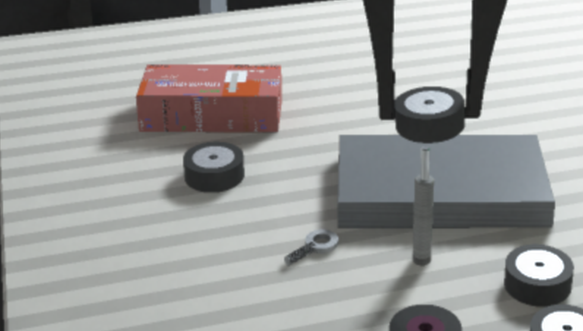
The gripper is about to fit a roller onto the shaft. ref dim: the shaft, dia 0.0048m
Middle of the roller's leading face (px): (430, 126)
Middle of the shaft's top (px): (425, 147)
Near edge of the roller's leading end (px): (429, 144)
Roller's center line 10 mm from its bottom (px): (429, 110)
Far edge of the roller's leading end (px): (431, 110)
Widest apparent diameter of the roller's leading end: 69 px
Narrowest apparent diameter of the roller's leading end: 34 px
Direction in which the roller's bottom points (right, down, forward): [0.05, 0.90, 0.43]
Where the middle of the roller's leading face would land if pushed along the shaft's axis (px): (429, 147)
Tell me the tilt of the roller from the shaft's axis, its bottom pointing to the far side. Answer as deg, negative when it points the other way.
-1
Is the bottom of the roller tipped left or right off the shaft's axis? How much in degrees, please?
Right, 5°
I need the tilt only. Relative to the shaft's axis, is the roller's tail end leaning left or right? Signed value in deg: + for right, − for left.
-5
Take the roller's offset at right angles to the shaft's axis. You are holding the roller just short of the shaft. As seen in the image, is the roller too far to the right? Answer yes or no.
Yes
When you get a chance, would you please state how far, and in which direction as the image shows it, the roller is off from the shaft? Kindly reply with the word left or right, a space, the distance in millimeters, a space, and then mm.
right 2.2 mm
